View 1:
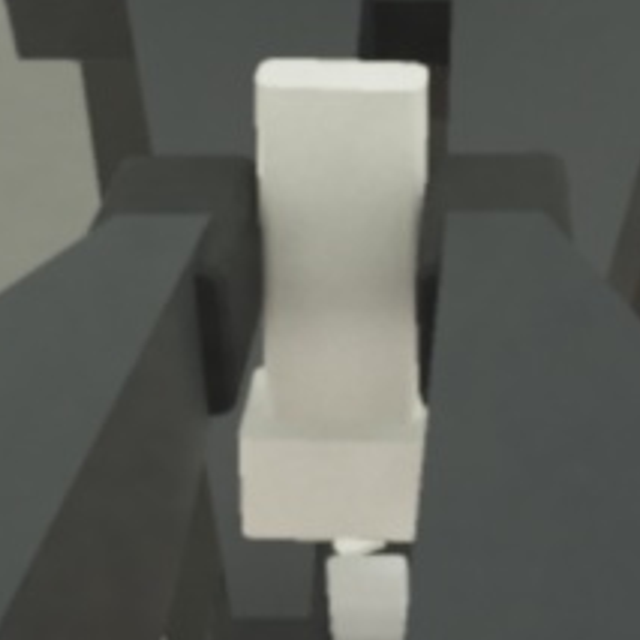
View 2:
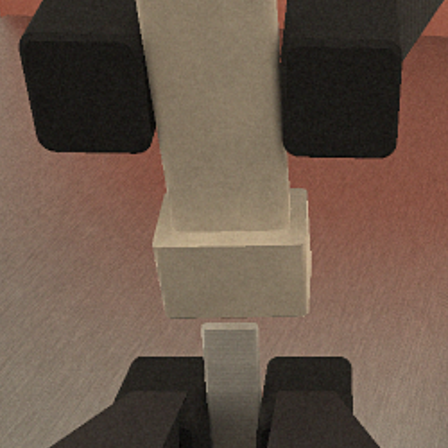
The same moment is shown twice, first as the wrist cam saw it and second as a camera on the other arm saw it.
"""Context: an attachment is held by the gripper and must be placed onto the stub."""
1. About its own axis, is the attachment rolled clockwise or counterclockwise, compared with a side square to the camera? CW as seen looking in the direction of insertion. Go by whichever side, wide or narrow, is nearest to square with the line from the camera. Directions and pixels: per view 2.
clockwise

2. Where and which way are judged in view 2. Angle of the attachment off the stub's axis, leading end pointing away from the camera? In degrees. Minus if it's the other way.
11

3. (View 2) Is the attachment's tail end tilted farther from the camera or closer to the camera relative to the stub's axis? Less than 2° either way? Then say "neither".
closer

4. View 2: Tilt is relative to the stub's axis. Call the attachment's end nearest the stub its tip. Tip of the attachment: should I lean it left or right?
Left.

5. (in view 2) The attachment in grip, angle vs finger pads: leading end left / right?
right

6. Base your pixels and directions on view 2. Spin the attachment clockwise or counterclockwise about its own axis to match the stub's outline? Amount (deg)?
0°

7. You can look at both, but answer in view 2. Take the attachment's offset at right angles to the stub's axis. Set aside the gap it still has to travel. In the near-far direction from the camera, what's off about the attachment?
It's too near the camera.

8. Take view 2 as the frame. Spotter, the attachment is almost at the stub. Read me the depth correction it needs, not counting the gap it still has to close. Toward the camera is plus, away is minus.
-1.7 mm

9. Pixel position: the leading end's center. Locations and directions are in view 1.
(345, 502)

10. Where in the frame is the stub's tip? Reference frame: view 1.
(366, 563)

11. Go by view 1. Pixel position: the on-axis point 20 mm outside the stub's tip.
(355, 368)

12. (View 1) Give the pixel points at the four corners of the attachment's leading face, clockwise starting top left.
(259, 463), (441, 468), (436, 544), (242, 539)

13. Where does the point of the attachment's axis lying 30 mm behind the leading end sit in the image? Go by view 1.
(342, 133)

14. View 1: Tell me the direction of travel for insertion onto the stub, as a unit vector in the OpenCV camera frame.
[-0.03, 0.80, 0.60]

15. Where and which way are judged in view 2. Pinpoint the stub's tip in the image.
(229, 325)

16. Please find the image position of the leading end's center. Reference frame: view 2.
(240, 289)

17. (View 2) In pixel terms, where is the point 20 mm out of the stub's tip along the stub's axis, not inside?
(217, 138)

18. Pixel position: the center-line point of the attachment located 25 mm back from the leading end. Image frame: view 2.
(213, 51)

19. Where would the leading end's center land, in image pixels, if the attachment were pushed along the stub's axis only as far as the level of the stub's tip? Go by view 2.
(243, 333)

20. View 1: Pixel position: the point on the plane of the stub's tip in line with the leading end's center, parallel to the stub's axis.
(348, 547)

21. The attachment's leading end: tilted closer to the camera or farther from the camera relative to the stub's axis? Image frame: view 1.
closer

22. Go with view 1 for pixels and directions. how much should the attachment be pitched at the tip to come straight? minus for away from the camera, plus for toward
-11°

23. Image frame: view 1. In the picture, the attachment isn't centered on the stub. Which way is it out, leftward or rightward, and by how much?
Leftward, 1.3 mm

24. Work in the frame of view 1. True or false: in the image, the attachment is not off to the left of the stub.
False
